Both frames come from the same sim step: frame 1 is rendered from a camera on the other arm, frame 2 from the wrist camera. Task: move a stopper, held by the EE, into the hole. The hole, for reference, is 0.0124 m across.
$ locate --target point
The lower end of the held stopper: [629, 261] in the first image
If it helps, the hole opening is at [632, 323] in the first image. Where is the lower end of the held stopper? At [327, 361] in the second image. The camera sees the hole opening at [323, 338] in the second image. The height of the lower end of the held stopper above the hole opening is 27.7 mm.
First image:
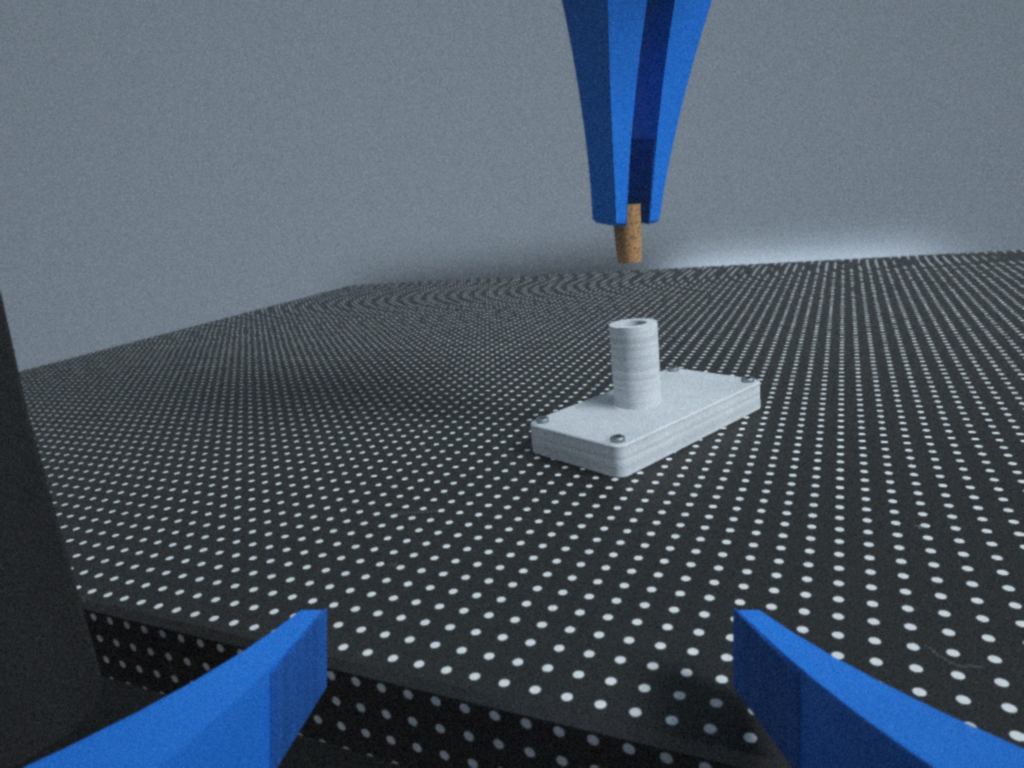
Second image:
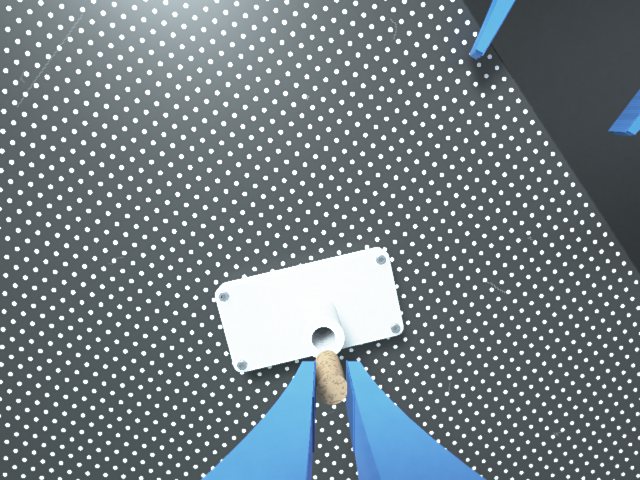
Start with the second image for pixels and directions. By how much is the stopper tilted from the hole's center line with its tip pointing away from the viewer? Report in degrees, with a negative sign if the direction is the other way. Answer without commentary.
0.0
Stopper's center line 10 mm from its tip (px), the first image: [628, 238]
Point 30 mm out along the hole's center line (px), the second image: [327, 364]
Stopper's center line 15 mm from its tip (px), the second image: [330, 377]
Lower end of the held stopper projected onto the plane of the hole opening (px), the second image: [323, 337]
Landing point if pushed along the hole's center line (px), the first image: [633, 323]
